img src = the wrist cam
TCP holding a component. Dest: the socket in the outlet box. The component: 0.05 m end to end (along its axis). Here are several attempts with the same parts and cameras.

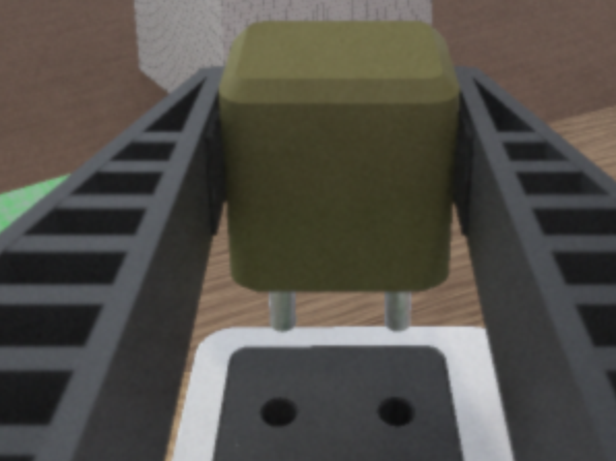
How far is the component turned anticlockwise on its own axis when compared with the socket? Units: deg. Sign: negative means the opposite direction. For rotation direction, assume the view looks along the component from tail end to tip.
0
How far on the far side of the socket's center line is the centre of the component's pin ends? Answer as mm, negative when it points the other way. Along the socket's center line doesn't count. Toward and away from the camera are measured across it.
8
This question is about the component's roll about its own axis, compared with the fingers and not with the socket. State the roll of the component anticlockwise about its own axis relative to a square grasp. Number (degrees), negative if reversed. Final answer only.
0
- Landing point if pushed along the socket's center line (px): (340, 375)

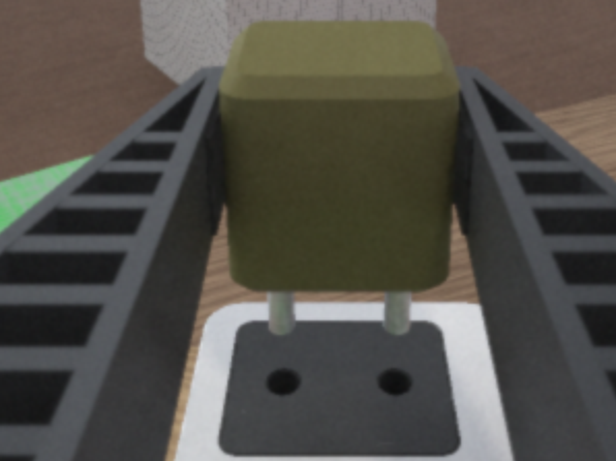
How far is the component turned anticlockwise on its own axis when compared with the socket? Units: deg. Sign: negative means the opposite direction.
0
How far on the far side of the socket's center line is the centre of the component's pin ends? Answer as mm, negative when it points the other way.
0
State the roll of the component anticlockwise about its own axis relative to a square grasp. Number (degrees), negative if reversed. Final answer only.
0
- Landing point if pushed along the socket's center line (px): (339, 381)

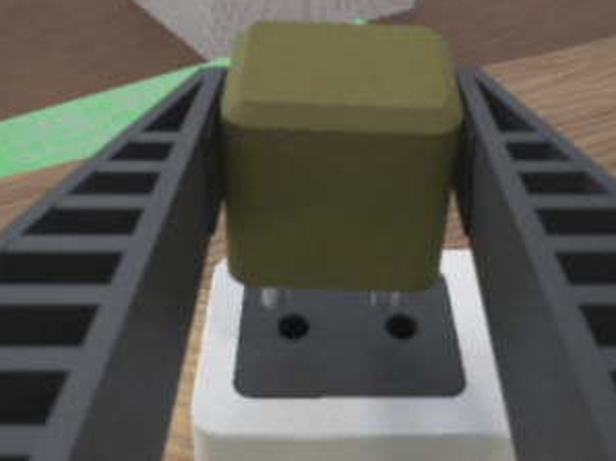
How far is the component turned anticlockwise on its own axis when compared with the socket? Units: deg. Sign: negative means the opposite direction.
-1
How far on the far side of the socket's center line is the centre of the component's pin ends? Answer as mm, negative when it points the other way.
0
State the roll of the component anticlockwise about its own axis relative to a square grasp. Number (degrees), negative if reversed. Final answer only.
0
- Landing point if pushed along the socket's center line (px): (329, 324)

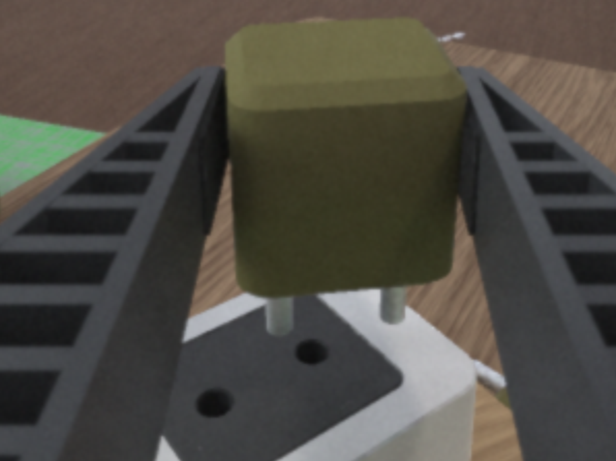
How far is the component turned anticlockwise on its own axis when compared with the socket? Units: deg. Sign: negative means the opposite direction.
-28
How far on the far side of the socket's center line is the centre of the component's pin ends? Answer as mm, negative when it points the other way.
3
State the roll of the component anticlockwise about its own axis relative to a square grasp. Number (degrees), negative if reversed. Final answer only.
9
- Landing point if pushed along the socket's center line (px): (336, 359)

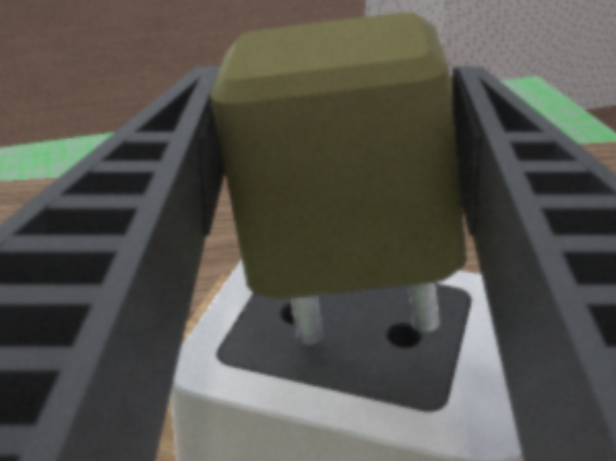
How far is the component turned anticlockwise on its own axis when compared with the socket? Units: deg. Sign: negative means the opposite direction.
17
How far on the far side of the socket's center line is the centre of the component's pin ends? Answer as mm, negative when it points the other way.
-5
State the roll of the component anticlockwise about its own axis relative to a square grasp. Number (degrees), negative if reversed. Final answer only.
0
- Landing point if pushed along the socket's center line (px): (368, 345)

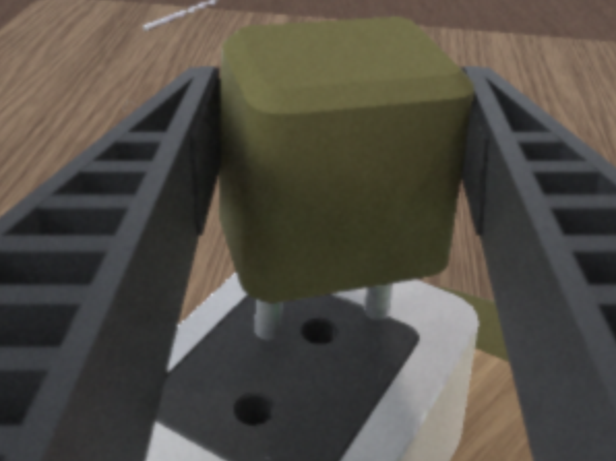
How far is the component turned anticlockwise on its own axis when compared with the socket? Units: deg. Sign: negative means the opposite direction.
-43
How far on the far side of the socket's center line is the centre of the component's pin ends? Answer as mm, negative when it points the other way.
9
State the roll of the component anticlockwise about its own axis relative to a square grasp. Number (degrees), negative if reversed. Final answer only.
18
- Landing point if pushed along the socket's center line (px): (323, 327)

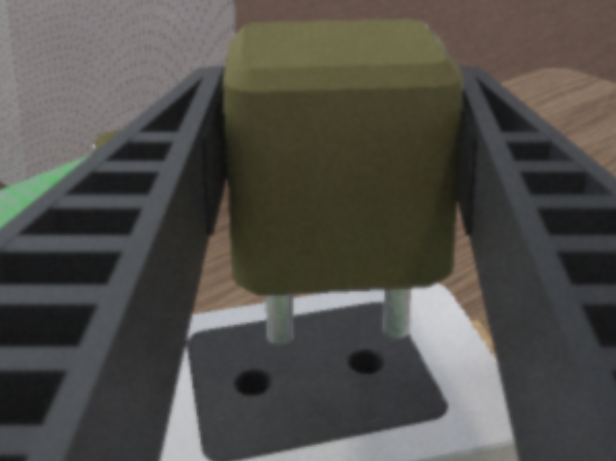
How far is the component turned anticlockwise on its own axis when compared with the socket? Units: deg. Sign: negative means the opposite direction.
-10
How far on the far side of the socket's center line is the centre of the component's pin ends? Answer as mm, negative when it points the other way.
1
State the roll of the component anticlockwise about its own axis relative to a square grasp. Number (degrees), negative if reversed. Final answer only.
5
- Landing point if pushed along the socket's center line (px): (338, 367)

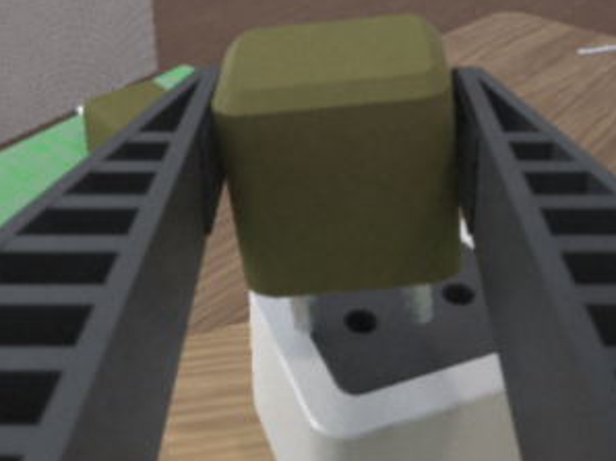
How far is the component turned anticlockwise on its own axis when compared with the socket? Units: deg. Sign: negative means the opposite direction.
-22
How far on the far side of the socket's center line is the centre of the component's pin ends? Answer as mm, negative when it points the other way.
-7
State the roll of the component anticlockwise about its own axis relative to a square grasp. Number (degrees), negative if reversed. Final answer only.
0
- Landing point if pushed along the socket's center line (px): (362, 333)
